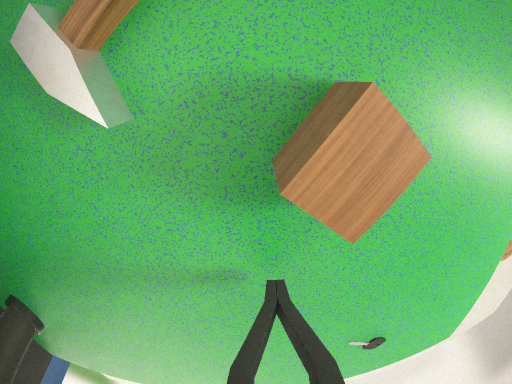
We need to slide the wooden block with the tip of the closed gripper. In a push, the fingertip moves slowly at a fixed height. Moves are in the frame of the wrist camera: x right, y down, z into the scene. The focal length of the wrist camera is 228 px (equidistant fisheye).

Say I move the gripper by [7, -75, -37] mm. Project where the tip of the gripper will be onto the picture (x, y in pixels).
[299, 154]

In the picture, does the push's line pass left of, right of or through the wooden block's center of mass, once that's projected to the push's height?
Left of it

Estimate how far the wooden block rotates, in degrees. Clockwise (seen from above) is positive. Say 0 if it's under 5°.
29
